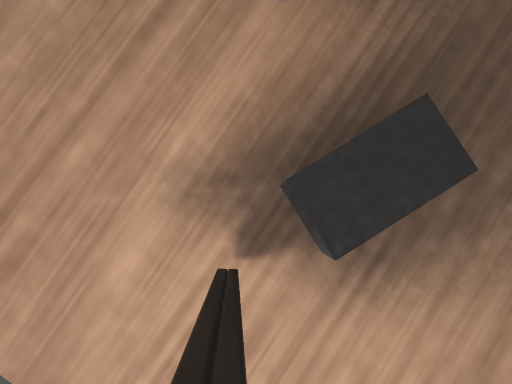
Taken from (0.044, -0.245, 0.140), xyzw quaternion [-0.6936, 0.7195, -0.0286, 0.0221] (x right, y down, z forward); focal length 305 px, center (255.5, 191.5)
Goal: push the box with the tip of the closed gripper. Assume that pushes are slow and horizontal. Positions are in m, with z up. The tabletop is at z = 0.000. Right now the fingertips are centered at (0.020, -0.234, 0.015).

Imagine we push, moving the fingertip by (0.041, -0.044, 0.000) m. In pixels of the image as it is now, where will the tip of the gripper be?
(331, 171)

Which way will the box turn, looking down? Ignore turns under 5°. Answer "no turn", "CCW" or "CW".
CW
